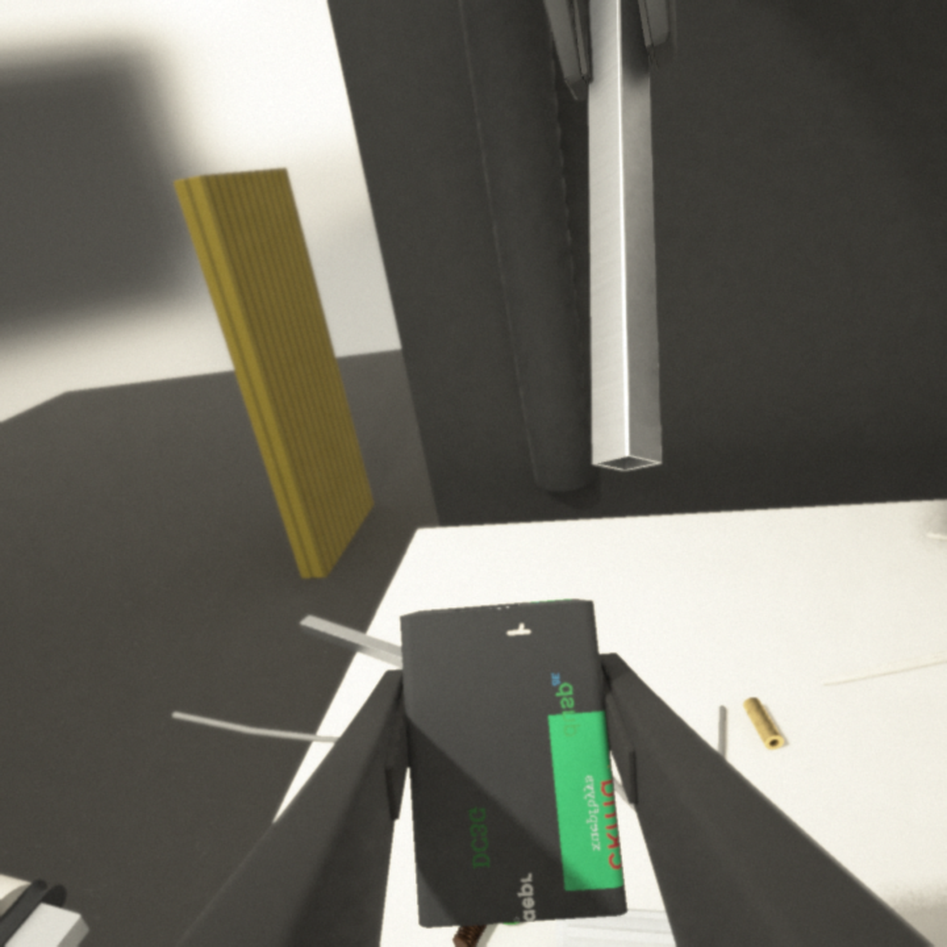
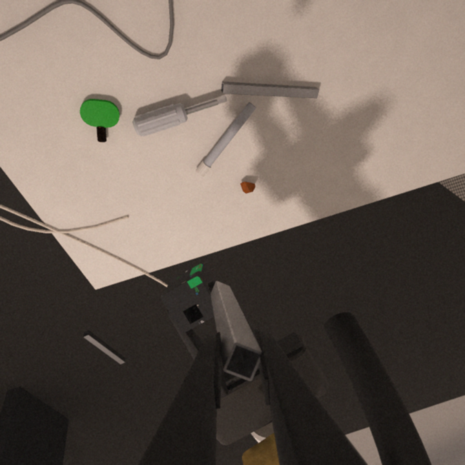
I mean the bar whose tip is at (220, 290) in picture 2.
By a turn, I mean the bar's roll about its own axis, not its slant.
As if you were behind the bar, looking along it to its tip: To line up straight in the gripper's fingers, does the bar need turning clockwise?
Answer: No
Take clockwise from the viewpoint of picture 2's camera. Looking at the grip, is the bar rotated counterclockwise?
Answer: No
